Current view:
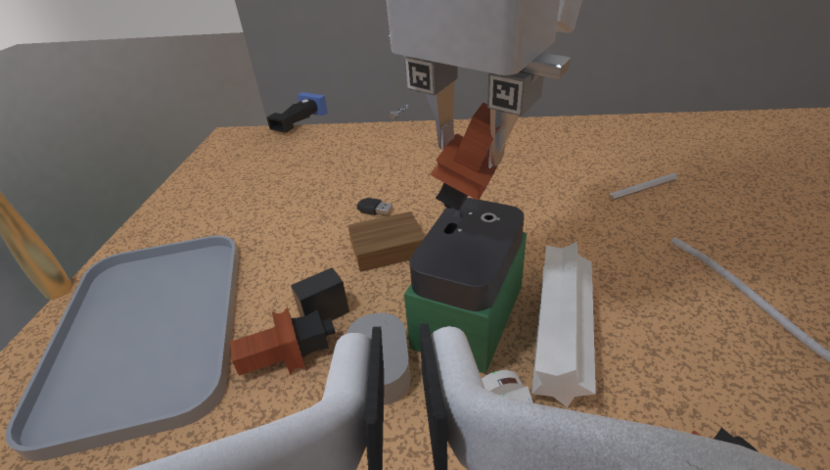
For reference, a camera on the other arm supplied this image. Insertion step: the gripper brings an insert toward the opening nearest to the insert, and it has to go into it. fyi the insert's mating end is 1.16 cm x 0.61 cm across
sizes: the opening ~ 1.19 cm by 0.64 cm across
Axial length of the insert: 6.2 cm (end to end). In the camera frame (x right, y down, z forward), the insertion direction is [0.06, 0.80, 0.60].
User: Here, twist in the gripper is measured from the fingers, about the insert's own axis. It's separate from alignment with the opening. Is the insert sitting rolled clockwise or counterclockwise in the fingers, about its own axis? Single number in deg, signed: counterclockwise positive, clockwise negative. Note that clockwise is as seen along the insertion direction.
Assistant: 11
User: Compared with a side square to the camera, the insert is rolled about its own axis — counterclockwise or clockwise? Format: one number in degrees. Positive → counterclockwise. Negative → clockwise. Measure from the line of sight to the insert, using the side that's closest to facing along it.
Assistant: -5
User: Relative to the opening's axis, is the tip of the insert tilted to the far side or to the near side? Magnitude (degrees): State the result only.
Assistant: Far side, 11°
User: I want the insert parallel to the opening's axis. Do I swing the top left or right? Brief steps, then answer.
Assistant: Tip at [450, 202]
50 mm back along its center line: [481, 134]
If it were straight, that would be at [448, 121]
The difference has a component of 32.6 px right
At about 1.95 px/mm, that's 32.6 / 1.95 = 16.7 mm
Its top leans asin(16.7 / 50) = 20° that way, so its tip points left
Answer: Left
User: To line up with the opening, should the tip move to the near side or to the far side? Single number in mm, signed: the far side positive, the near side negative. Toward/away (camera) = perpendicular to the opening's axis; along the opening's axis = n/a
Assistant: 0.0
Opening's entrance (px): [450, 228]
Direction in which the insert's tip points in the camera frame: [-0.27, 0.63, 0.73]
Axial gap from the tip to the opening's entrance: 19.1 mm
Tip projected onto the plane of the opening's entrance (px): [450, 228]
